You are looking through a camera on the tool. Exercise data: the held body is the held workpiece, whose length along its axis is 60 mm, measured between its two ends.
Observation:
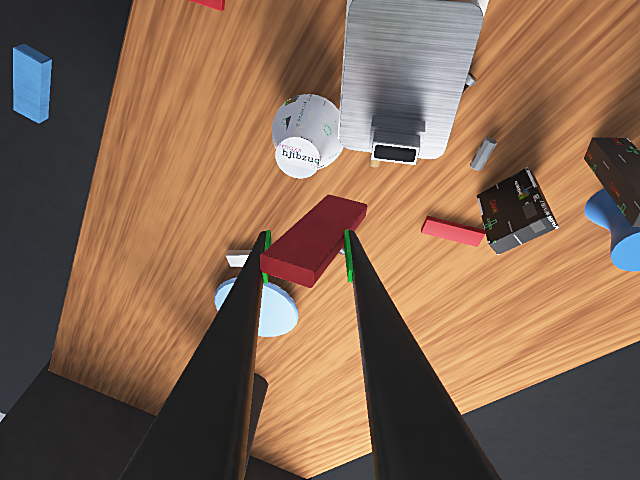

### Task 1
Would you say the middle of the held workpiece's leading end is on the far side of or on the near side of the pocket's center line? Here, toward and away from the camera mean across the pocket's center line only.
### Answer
Far side
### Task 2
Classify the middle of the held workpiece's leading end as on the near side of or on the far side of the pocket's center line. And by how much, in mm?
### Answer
Far side, 9.4 mm
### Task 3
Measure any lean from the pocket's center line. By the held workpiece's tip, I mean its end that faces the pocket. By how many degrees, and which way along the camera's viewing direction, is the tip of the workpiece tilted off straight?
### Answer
16.7° away from the camera
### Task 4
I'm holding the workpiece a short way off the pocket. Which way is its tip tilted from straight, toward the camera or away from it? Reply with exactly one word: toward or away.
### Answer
away
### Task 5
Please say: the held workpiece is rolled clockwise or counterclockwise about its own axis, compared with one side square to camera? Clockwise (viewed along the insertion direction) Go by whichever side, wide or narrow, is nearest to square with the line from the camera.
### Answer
Counterclockwise
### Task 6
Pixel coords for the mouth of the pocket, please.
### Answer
(394, 153)
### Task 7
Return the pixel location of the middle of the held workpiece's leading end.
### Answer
(346, 206)
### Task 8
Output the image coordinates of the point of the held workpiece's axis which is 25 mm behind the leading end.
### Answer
(325, 228)
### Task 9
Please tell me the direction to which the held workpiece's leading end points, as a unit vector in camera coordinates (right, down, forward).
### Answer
[0.37, -0.42, 0.83]
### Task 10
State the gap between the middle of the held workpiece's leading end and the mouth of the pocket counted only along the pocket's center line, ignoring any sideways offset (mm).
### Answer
32.1 mm
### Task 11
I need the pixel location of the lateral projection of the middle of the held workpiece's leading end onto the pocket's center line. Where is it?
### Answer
(391, 194)
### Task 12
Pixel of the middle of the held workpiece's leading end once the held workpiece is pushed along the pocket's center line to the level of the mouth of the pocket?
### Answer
(354, 165)
